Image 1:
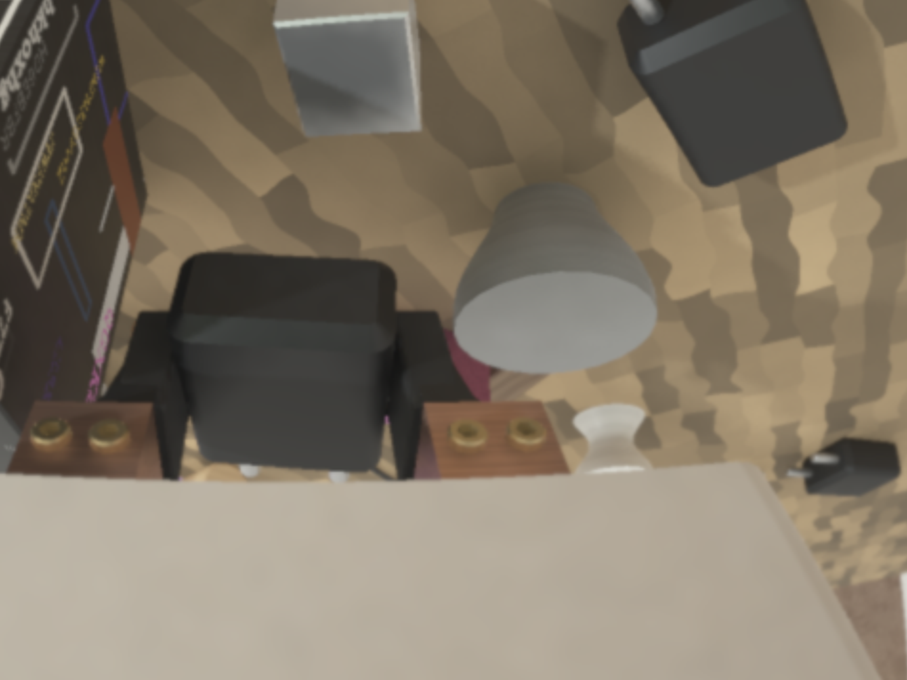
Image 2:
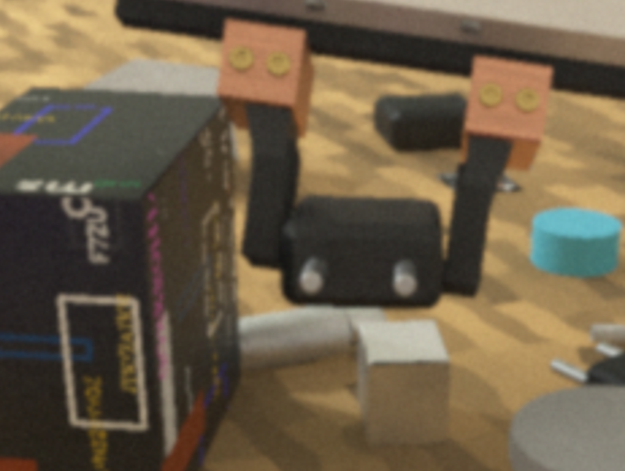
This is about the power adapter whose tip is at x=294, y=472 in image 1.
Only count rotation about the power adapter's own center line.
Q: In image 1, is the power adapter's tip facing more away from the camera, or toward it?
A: away

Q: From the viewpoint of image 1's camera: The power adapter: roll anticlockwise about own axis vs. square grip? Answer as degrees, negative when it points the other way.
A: -6

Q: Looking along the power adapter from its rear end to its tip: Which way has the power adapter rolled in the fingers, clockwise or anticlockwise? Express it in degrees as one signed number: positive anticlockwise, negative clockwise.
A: -6
